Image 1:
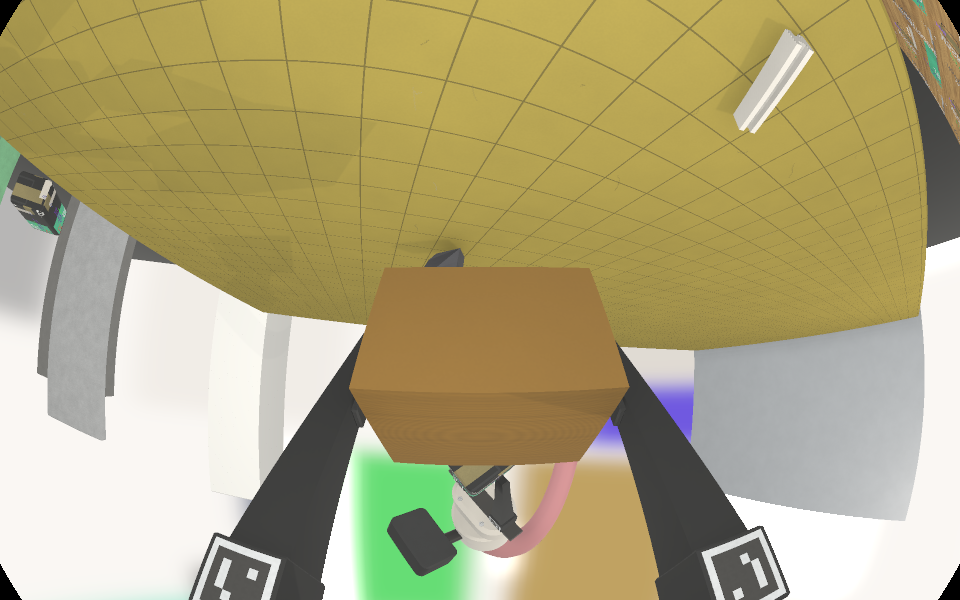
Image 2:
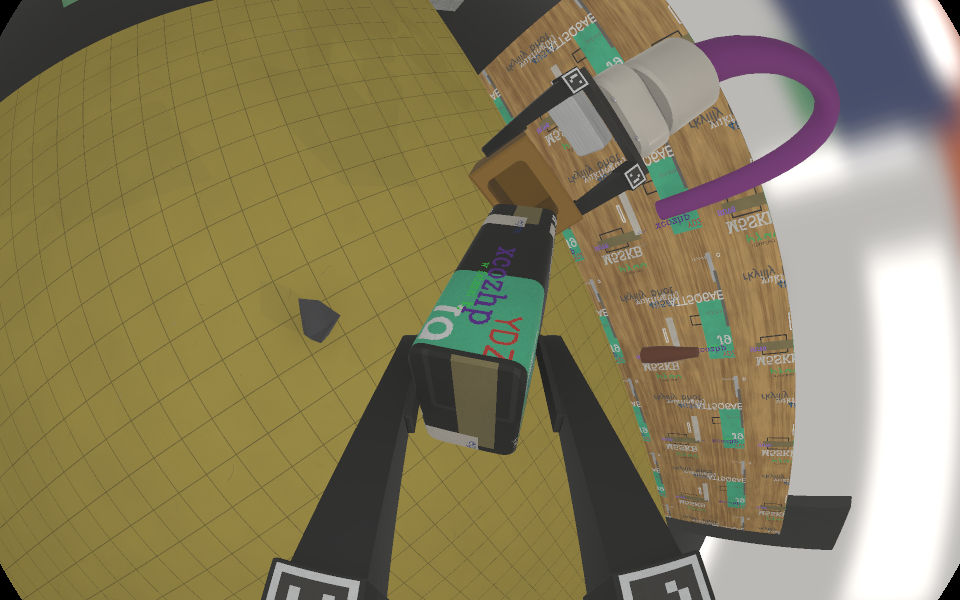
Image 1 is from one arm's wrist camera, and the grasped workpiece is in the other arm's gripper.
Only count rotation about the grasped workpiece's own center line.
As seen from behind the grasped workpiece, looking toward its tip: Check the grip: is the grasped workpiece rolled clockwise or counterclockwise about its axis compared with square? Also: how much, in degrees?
Counterclockwise, 1 deg
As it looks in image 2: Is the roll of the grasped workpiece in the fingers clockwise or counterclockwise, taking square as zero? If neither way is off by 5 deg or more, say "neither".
neither
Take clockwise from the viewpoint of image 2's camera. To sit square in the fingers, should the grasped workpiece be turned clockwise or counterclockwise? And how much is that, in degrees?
Clockwise, 1 deg
